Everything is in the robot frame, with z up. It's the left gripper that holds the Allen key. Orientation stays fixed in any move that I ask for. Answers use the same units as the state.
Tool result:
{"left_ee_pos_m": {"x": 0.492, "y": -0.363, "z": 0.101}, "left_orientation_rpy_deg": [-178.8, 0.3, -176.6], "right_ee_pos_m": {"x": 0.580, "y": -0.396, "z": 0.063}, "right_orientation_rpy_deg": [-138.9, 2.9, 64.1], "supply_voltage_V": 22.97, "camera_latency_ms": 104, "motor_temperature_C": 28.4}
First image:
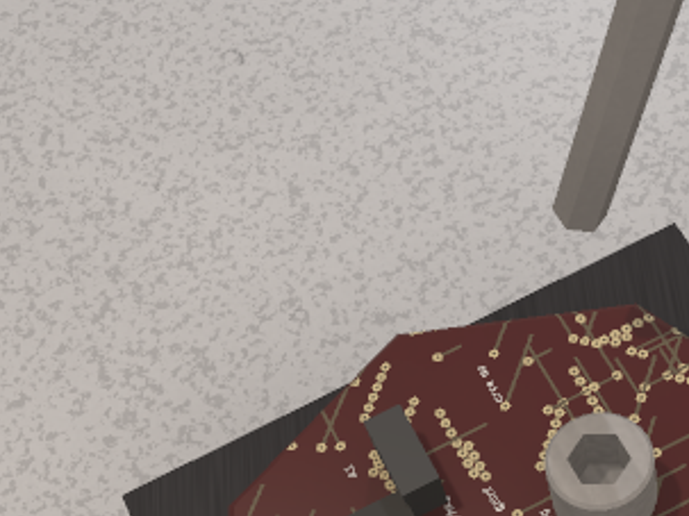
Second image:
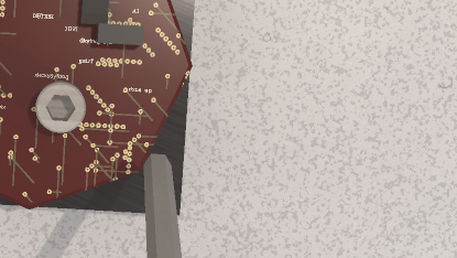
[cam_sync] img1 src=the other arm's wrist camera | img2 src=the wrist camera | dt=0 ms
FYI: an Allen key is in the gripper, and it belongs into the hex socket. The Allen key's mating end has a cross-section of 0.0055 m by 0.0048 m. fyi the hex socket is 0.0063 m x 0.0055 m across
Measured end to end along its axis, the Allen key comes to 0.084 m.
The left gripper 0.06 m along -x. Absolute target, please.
{"x": 0.432, "y": -0.363, "z": 0.101}
